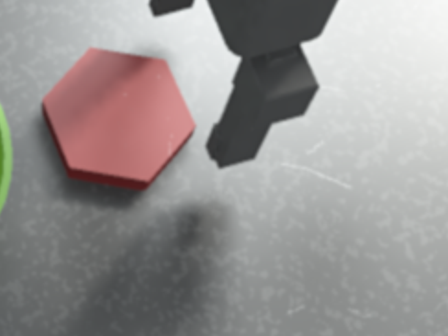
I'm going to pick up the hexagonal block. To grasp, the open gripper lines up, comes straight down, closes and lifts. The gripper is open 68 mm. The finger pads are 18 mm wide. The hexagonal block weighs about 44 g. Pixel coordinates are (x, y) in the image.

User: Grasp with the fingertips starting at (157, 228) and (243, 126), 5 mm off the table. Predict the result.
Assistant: The fingers miss it, and close on air.
